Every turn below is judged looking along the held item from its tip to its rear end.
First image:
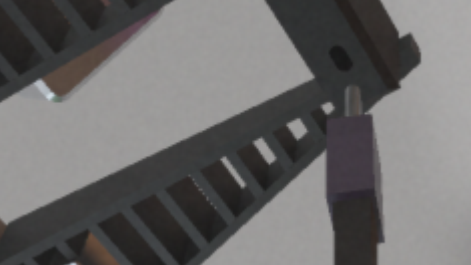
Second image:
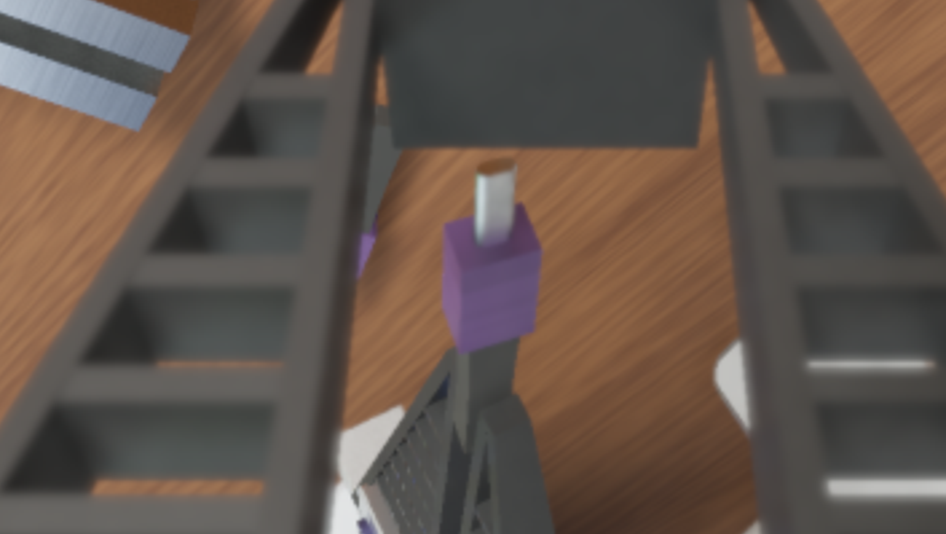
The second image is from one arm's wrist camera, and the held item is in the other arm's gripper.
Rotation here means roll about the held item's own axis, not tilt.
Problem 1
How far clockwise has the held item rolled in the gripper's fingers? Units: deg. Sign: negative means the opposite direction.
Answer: 8
